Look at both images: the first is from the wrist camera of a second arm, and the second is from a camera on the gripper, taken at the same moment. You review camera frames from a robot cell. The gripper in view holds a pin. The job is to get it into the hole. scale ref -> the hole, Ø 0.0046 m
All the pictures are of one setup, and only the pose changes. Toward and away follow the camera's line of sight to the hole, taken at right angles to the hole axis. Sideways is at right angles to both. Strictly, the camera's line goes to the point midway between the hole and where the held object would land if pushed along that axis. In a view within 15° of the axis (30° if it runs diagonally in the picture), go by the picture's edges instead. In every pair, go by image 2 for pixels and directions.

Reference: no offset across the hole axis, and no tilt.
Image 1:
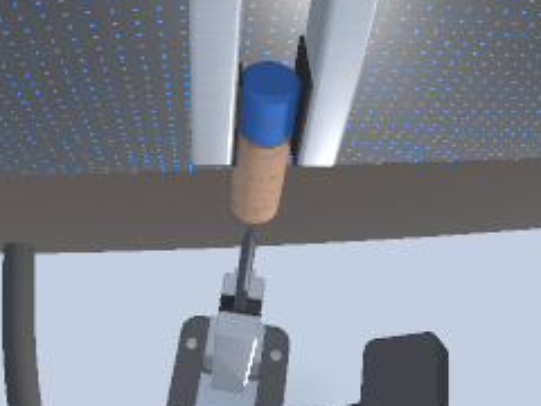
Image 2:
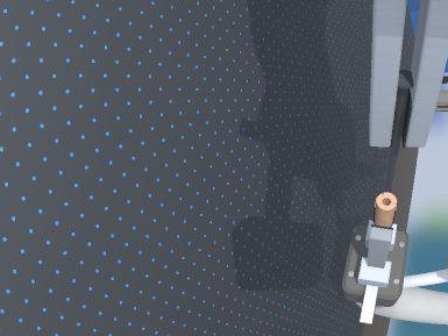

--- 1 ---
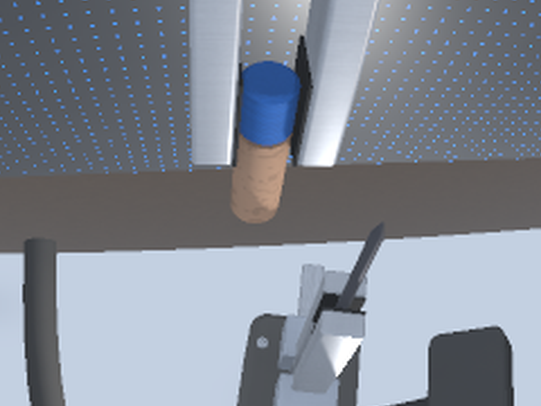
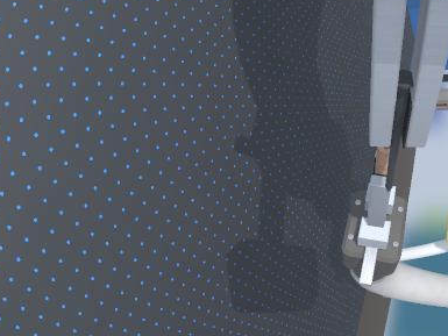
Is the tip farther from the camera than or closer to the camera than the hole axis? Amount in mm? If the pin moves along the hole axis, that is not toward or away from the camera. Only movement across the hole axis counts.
31 mm closer

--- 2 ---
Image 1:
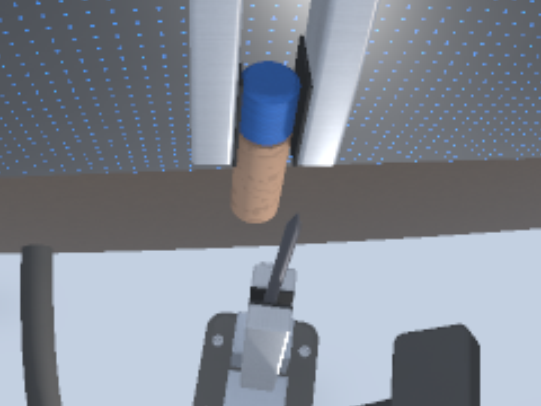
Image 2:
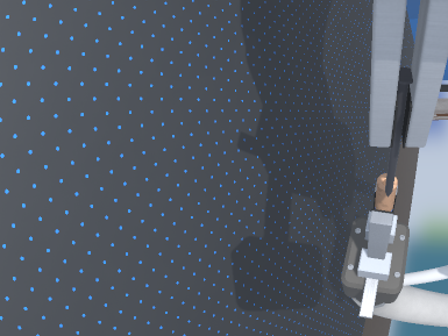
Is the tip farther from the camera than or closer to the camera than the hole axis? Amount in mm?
10 mm closer

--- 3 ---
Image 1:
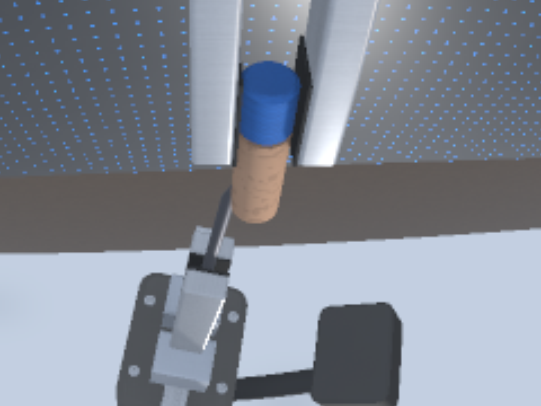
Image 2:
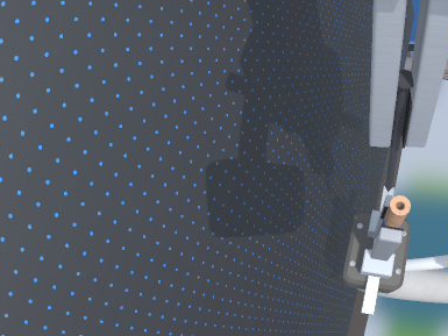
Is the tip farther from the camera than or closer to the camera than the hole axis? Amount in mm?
3 mm farther
